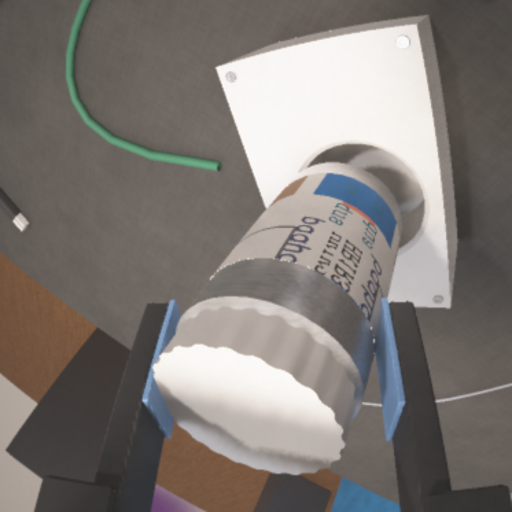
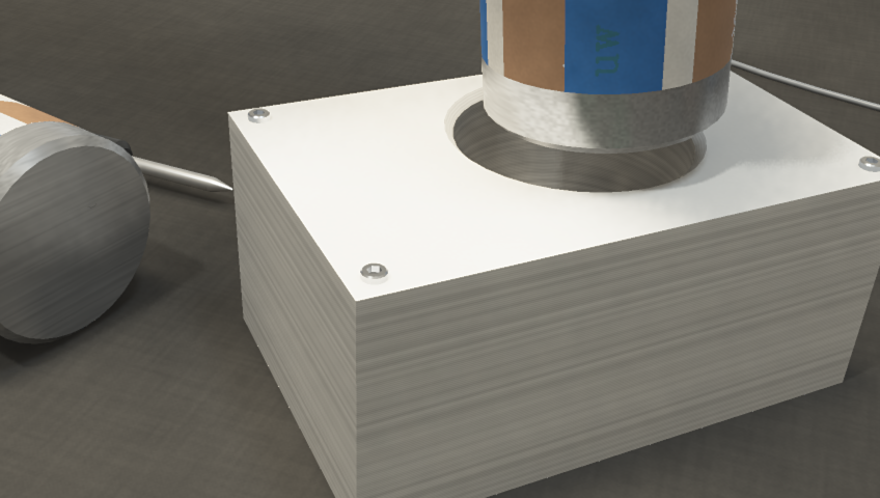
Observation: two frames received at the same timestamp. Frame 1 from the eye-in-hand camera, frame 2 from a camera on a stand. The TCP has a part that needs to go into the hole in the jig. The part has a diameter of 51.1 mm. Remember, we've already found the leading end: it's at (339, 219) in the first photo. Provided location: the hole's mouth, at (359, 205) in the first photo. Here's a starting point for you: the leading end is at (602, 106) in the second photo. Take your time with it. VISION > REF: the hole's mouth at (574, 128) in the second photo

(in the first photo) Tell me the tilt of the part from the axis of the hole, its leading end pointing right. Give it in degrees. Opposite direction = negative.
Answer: -1

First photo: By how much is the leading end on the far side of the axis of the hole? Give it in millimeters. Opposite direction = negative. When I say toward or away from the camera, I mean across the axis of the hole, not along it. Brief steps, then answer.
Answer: The first photo: leading end at (339, 219), hole at (359, 205)
The second photo: leading end at (602, 106), hole at (574, 128)
Let g be the gap along the axis, d the offset away from the first photo's camera, and s the offset to the right in the first photo
s ≈ -4.6 mm
In the first photo it looks 8.9 mm out along the axis: 0.54 g + 0.84 d + 0.02 s = 8.9
In the second photo it looks 5.4 mm out along the axis: 0.91 g + 0.42 s = 5.4
Solving: g = 8.1 mm, d = 5.5 mm
So: 5.5

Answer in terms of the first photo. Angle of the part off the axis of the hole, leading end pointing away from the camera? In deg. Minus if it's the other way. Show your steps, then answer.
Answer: If it were straight, the part would be seen about 36° from end-on
It's seen about 30° from end-on
Its back end leans 36 - 30 = 6° closer to the camera, so its leading end points farther from the camera
So: 6
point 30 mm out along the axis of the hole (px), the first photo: (340, 246)
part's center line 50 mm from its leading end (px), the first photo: (304, 293)
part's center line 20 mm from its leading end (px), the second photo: (605, 15)
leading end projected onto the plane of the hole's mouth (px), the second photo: (598, 140)
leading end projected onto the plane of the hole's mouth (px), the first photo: (345, 210)

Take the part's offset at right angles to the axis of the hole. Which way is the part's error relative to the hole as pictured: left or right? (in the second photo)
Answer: Right

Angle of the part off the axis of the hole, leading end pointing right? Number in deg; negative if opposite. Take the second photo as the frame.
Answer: 5

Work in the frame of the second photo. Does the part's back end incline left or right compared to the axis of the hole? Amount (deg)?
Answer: left, 5 degrees
